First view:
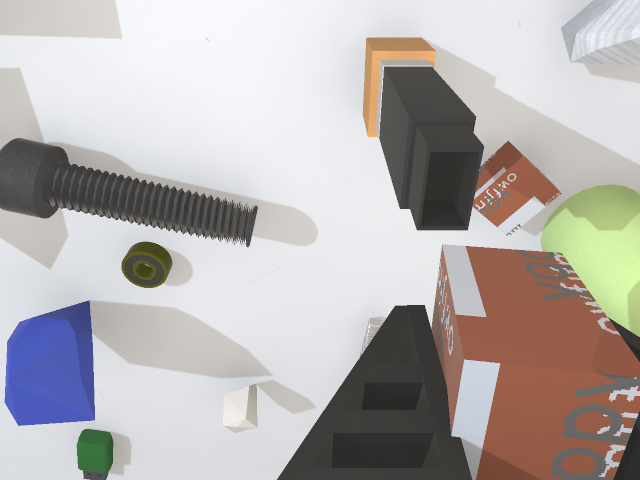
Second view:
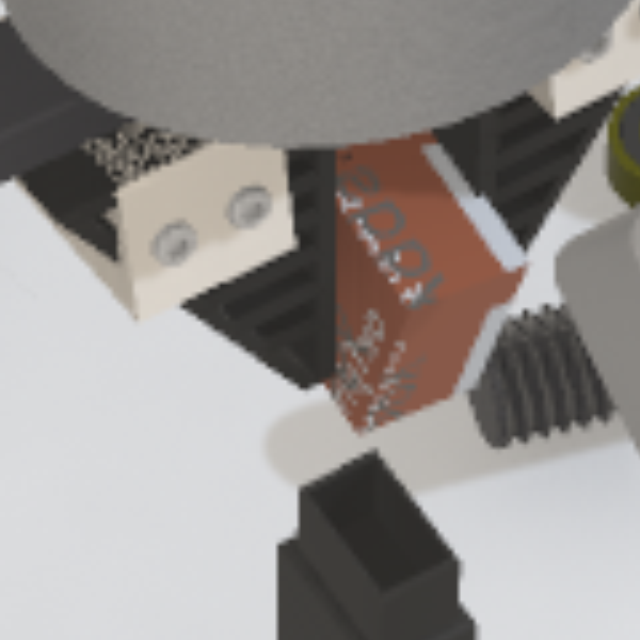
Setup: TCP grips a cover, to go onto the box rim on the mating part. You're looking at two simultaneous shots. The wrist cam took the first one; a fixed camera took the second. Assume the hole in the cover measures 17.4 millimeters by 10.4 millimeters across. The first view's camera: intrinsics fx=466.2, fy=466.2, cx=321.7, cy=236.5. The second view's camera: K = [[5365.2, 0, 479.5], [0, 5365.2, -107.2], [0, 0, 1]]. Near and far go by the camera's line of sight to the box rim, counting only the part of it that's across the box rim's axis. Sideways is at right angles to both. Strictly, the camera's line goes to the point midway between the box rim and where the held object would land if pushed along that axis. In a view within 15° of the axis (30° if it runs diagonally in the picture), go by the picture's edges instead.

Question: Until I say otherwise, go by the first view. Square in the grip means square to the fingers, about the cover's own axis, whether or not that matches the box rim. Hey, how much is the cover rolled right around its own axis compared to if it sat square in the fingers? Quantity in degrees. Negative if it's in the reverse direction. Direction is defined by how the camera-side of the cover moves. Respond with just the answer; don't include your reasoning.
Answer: 1
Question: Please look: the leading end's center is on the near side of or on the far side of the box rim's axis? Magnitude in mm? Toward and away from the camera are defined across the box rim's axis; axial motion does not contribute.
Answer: 4 mm to the far side
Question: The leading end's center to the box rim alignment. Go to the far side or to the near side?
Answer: Near side
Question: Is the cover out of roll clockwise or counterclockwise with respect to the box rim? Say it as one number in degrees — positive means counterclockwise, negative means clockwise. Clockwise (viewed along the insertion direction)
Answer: 0
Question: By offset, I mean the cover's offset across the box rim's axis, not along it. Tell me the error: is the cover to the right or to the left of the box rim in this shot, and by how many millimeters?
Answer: To the left, 3 millimeters
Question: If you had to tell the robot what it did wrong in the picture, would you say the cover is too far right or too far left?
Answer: I'd say it's too far left.
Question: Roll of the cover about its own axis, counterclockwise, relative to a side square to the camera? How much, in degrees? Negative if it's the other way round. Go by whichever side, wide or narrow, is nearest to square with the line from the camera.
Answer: -22
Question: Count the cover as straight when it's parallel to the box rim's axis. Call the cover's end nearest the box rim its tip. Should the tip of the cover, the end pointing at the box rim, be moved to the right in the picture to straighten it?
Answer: No
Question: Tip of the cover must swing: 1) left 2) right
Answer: 1
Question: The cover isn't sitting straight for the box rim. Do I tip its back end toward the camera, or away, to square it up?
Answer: Away
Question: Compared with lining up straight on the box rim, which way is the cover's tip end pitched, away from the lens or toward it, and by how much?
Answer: Away from the lens, 11°
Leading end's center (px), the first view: (487, 319)
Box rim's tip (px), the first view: (448, 190)
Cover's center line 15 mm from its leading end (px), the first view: (511, 401)
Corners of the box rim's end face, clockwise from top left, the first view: (427, 146), (484, 146), (467, 230), (416, 230)
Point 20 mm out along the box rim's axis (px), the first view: (481, 254)
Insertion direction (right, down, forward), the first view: [0.00, -0.53, 0.85]
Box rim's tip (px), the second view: (379, 524)
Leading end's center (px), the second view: (361, 330)
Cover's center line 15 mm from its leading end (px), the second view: (395, 246)
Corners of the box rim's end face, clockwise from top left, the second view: (298, 488), (375, 448), (461, 561), (383, 602)
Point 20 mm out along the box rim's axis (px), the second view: (383, 412)
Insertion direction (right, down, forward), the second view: [-0.04, 0.65, 0.76]
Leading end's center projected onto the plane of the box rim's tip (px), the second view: (356, 486)
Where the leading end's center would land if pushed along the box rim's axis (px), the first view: (441, 216)
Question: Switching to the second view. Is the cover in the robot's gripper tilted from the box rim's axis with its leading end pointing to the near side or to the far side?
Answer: Far side
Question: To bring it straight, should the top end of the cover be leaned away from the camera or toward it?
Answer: Lean it 2 degrees away from the camera.
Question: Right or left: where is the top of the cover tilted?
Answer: right
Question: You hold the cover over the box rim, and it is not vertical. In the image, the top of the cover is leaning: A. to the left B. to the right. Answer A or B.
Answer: B
